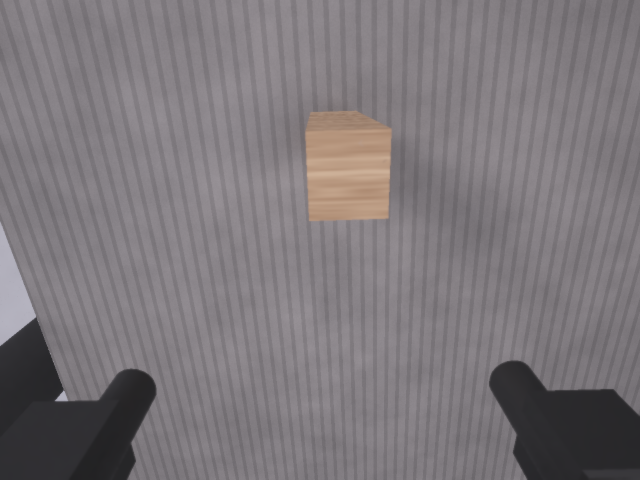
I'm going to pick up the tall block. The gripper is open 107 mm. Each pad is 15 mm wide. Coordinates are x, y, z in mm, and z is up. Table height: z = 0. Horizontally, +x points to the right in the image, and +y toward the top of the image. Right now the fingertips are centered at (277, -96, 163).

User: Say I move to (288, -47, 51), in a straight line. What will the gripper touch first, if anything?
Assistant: The tall block

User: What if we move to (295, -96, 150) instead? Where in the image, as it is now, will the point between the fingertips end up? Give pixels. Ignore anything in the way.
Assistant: (373, 353)

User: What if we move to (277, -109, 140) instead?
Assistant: (320, 365)
